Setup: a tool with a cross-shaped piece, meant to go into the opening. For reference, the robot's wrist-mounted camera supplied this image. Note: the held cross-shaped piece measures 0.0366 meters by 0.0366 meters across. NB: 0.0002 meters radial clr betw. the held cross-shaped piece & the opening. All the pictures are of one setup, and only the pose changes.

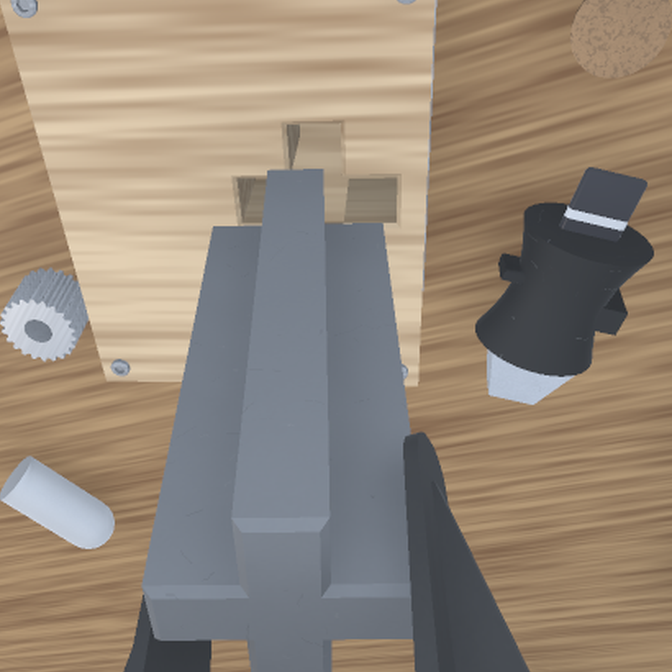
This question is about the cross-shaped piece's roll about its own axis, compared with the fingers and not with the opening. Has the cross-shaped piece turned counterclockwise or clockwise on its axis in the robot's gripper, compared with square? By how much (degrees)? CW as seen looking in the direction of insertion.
clockwise, 23 degrees
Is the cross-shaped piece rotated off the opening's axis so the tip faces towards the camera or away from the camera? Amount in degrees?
away, 2 degrees
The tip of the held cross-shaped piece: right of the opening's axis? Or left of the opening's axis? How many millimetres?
left, 2 mm
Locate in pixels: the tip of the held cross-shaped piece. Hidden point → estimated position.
[298, 245]

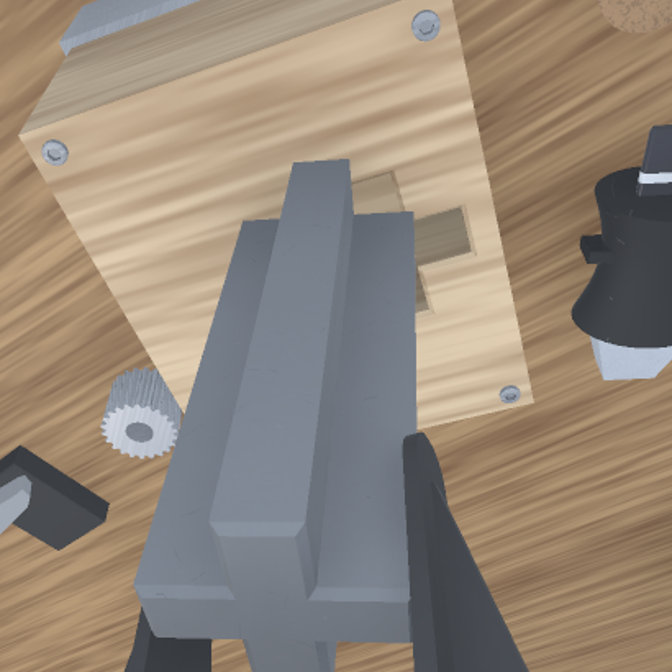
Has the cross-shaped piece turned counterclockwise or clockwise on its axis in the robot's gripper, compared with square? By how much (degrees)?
clockwise, 19 degrees
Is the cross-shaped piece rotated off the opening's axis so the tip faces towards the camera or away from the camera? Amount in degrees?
away, 1 degree
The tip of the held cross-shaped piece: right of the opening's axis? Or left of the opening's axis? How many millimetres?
left, 12 mm
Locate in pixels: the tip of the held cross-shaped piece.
[329, 236]

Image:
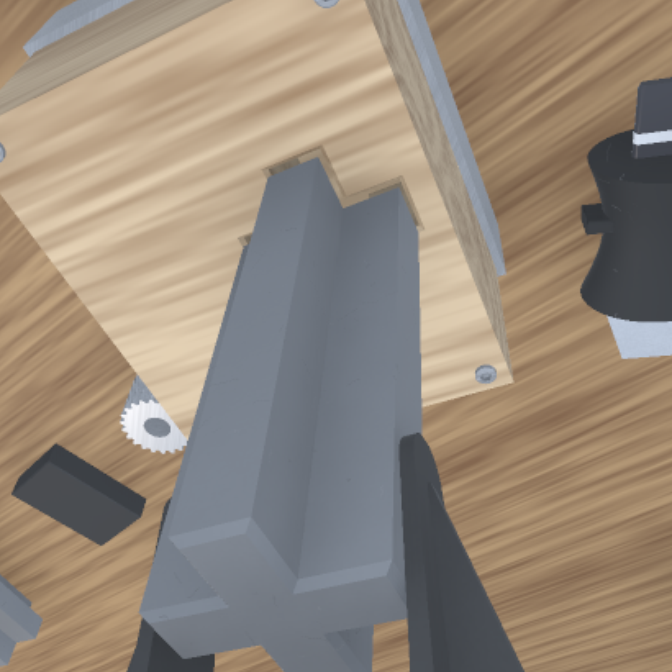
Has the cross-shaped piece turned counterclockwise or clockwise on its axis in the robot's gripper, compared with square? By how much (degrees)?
0 degrees
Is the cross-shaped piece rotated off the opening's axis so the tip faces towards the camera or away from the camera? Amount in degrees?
away, 1 degree
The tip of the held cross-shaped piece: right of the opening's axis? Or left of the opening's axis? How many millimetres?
0 mm
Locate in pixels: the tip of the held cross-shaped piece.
[329, 236]

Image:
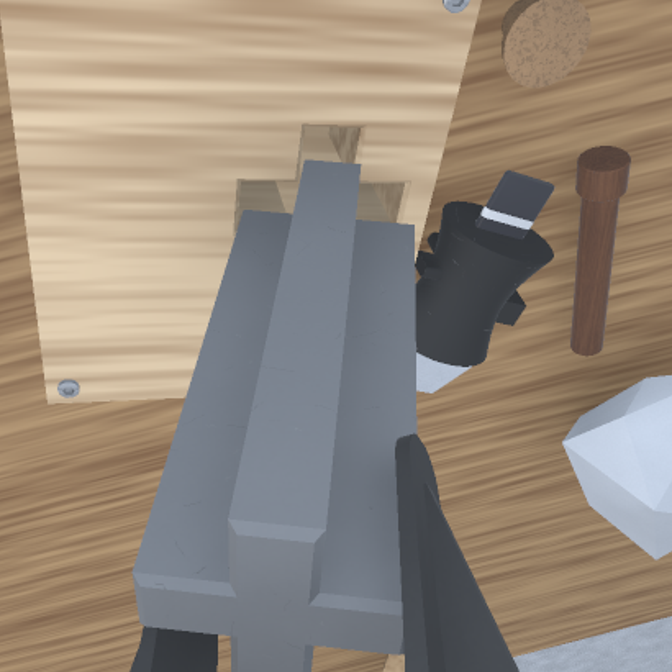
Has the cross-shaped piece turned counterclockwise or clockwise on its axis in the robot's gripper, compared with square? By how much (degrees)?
clockwise, 28 degrees
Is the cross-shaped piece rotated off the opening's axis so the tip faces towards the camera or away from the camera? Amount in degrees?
away, 8 degrees
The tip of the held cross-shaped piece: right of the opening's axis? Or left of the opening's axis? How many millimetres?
left, 1 mm
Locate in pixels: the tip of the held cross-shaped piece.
[327, 237]

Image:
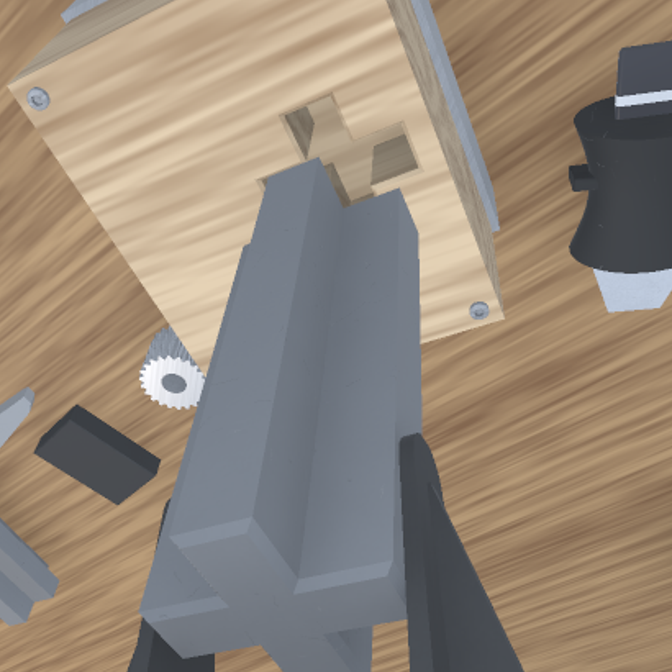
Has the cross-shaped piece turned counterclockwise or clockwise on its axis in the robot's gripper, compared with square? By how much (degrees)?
0 degrees
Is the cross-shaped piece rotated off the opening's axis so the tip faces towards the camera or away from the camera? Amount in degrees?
0 degrees
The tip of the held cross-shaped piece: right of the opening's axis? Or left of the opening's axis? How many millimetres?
0 mm
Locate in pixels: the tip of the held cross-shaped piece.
[329, 236]

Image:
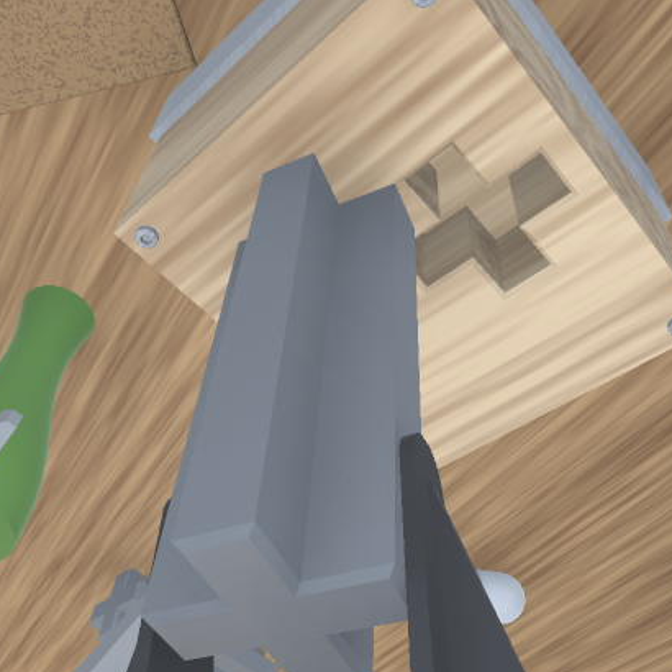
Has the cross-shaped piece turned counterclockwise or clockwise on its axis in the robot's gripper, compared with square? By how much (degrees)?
0 degrees
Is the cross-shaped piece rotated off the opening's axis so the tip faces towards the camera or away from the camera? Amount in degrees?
0 degrees
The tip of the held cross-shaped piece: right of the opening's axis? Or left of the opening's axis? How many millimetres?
left, 33 mm
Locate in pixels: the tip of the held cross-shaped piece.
[325, 232]

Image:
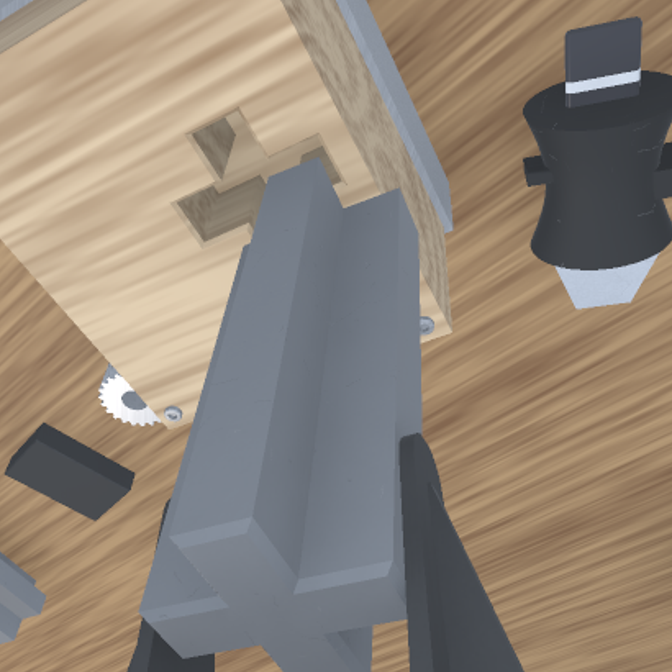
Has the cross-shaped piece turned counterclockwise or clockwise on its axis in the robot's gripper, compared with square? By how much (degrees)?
0 degrees
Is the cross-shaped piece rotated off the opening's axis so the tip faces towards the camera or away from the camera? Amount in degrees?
away, 2 degrees
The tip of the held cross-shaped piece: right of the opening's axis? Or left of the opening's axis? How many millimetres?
right, 18 mm
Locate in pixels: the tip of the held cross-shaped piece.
[330, 236]

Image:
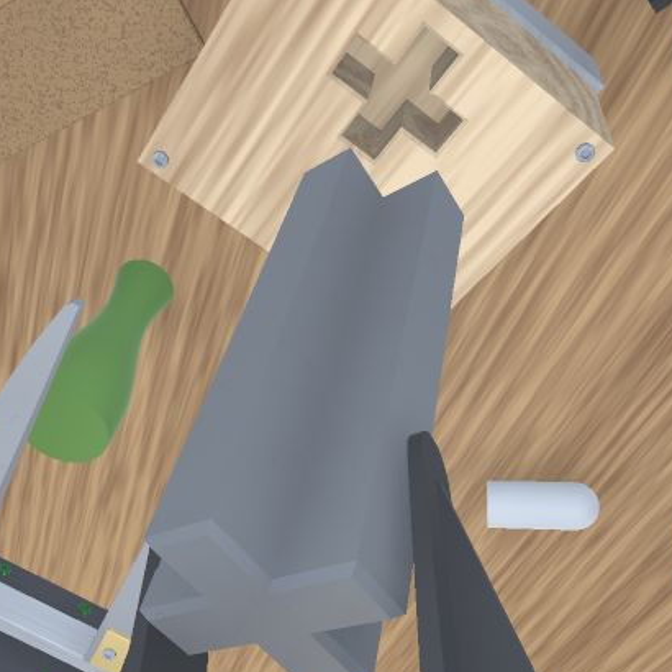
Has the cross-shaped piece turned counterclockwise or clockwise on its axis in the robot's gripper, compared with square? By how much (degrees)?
counterclockwise, 10 degrees
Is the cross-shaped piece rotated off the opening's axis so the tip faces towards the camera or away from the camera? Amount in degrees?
towards, 5 degrees
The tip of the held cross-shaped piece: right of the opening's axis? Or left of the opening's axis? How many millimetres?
right, 1 mm
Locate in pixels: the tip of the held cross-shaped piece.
[375, 226]
